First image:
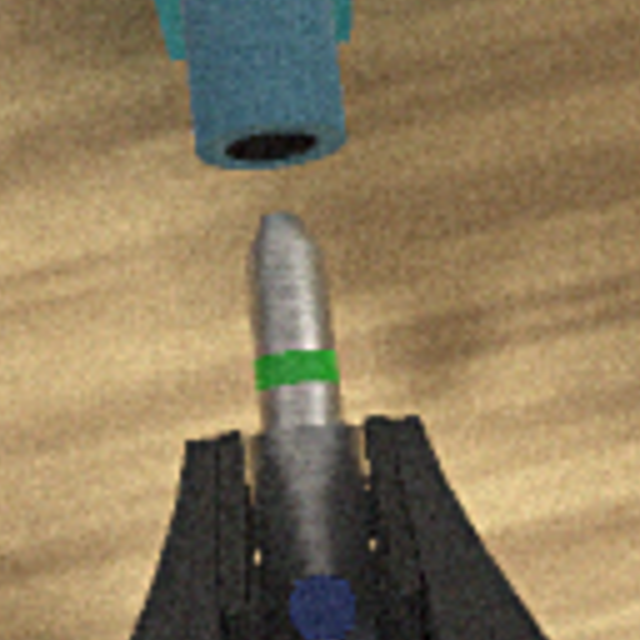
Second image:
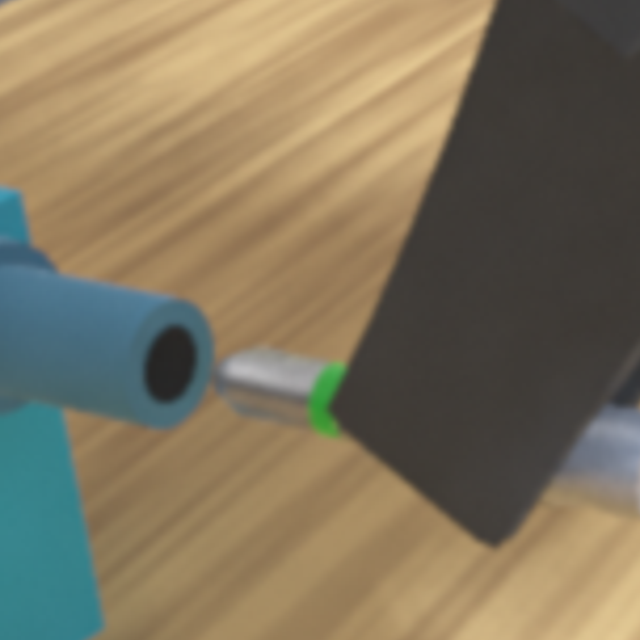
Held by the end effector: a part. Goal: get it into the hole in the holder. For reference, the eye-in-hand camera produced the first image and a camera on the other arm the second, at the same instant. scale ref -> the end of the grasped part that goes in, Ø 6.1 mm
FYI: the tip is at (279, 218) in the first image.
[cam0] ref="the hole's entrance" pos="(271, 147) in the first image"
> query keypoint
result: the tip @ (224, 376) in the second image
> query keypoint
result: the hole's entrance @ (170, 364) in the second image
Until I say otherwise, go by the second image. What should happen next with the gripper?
It's lined up and straight, so push it straight in.
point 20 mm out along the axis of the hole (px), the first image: (301, 415)
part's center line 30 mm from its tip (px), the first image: (324, 629)
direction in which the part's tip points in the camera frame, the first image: [-0.11, -0.99, 0.12]
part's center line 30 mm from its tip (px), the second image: (541, 444)
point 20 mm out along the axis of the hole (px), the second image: (375, 408)
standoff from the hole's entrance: 0.0054 m
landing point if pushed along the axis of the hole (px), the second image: (170, 364)
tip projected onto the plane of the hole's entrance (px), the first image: (271, 147)
